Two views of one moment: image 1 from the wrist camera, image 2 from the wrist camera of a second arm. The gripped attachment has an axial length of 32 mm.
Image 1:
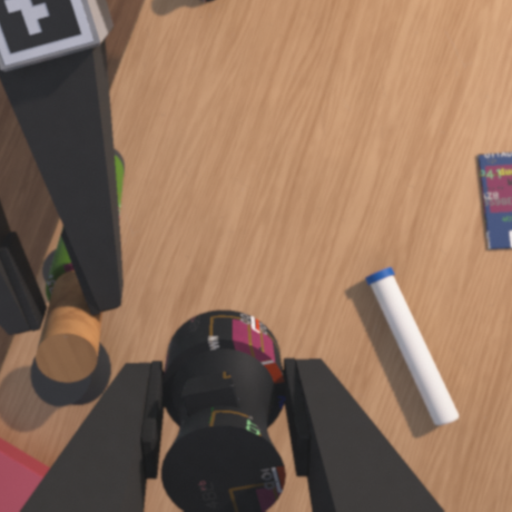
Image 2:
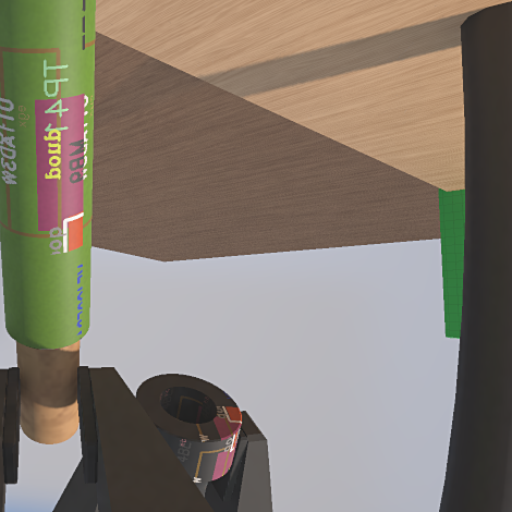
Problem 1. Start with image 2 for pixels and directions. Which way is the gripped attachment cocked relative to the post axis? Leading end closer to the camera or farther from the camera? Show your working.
Leading end at (188, 404)
10 mm back along its center line: (181, 439)
If it were straight, that would be at (184, 436)
The difference has a component of 3.9 px closer to the camera
At about 3.35 px/mm, that's 3.9 / 3.35 = 1.2 mm
Its rear end leans asin(1.2 / 10) = 7° that way, so its leading end points farther from the camera
=> Farther
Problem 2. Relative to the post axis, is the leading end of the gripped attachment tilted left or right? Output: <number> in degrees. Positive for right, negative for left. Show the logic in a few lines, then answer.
Leading end at (188, 404)
10 mm back along its center line: (181, 439)
If it were straight, that would be at (184, 436)
The difference has a component of 3.6 px left
At about 4.45 px/mm, that's 3.6 / 4.45 = 0.8 mm
Its rear end leans asin(0.8 / 10) = 5° that way, so its leading end points right
=> 5
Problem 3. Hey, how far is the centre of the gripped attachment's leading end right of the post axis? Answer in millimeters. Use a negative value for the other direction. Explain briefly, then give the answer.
Leading end at (188, 404), post at (49, 421)
Gap along the axis ≈ 3.3 mm
Pushed straight on, it lands at (189, 393)
Its miss has a component of 138.3 px right
Scale that way ≈ 4.67 px/mm
Offset = 138.3 / 4.67 = 29.6 mm
=> 29.6
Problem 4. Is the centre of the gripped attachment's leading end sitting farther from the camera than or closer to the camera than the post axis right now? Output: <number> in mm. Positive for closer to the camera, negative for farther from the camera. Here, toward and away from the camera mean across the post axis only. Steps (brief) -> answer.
Image 2: leading end at (188, 404), post at (49, 421)
Image 1: leading end at (223, 359), post at (66, 358)
Let g be the gap along the axis, d the offset away from image 2's camera, and s the offset to the right in image 2
s ≈ 29.6 mm
In image 2 it looks -3.2 mm out along the axis: 0.7 g - 0.71 d + 0.12 s = -3.2
In image 1 it looks -4.1 mm out along the axis: 0.63 g + 0.62 d - 0.47 s = -4.1
Solving: g = 3.2 mm, d = 12.6 mm
=> -12.6
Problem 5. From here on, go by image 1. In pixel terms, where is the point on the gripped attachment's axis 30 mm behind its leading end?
(223, 468)
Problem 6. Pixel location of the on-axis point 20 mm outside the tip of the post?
(53, 430)
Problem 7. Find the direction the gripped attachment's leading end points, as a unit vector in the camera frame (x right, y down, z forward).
[0.04, -0.35, 0.94]
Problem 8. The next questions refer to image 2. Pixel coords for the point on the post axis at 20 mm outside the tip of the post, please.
(50, 486)
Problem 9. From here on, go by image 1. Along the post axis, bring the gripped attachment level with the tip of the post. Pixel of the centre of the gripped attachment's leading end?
(221, 349)
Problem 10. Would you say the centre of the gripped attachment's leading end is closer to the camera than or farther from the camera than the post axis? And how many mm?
Closer, 1.6 mm
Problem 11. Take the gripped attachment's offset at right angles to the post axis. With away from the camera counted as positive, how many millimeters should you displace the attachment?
1.6 mm
